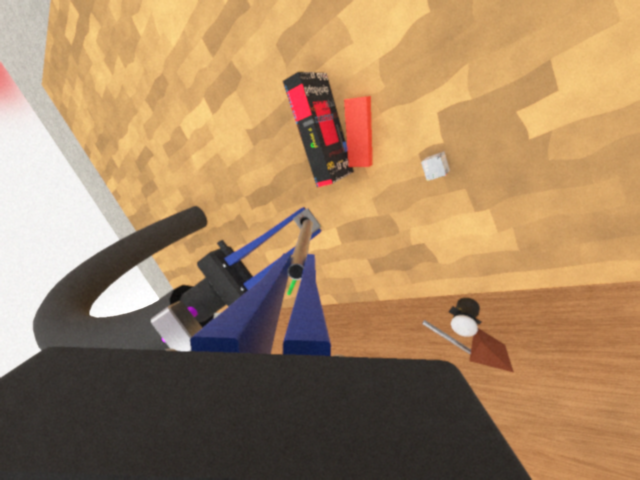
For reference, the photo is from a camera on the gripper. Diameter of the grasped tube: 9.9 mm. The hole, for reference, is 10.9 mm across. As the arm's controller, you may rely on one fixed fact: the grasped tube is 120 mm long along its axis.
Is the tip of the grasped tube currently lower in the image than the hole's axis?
Yes

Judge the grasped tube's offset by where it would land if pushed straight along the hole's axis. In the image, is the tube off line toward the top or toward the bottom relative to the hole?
Toward the bottom

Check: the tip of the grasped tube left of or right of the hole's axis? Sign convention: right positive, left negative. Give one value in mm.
+3

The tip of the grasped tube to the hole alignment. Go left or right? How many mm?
Left, 3 mm

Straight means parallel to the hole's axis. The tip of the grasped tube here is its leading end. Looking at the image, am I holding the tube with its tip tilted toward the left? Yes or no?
No

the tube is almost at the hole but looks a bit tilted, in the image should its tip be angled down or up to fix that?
its tip should be angled down.

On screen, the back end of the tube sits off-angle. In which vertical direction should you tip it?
Up
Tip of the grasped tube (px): x=307, y=224
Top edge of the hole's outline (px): x=304, y=216
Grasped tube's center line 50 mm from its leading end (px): x=304, y=238
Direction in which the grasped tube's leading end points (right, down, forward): [0.01, -0.27, 0.96]

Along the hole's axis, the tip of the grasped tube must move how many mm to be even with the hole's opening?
Can't tell exactly from nearly end-on: probably 12 to 43 mm. A side view would settle it.
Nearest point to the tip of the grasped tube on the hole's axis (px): x=304, y=219
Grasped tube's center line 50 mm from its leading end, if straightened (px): x=307, y=221
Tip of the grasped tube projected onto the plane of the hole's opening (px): x=307, y=225
